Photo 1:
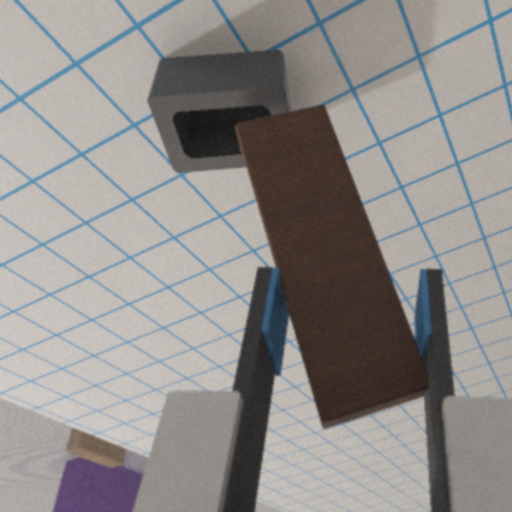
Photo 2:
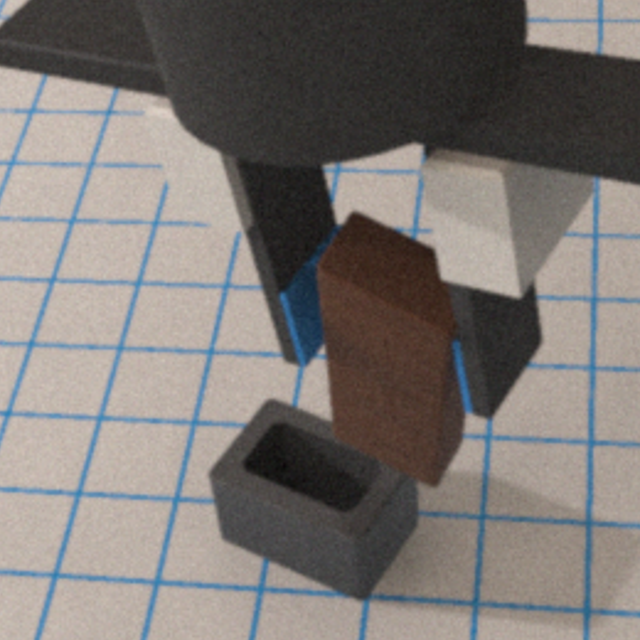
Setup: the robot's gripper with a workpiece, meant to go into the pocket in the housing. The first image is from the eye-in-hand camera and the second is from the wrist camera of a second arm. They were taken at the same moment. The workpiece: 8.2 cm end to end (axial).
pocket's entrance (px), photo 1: [225, 132]
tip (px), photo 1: [282, 128]
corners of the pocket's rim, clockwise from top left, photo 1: [169, 112], [268, 104], [276, 151], [185, 159]
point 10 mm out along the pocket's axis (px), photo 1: [223, 152]
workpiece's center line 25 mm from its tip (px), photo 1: [306, 200]
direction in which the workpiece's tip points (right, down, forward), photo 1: [-0.31, -0.88, 0.35]
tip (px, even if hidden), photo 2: [397, 438]
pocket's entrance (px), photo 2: [311, 465]
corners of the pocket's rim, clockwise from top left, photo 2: [276, 418], [387, 463], [349, 515], [237, 467]
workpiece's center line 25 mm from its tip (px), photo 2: [398, 396]
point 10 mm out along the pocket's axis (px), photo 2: [308, 436]
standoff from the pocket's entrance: 0.0116 m
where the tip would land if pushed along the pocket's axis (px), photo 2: [399, 472]
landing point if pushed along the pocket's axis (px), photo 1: [281, 106]
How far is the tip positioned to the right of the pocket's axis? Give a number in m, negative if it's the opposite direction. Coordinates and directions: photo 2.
0.0191
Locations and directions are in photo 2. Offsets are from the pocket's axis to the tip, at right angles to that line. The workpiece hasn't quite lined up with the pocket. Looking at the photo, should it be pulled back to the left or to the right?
It should be pulled back to the left.
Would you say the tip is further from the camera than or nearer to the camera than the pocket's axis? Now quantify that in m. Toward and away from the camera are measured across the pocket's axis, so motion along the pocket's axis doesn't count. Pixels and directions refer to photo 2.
0.0041 m nearer
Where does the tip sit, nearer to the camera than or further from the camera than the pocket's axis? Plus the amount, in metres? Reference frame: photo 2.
0.0041 m nearer
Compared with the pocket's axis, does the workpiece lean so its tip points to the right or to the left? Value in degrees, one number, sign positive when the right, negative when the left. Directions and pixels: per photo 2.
0
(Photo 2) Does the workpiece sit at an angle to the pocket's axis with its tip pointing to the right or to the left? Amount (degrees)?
0°
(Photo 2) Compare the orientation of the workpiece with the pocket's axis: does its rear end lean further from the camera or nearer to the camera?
nearer
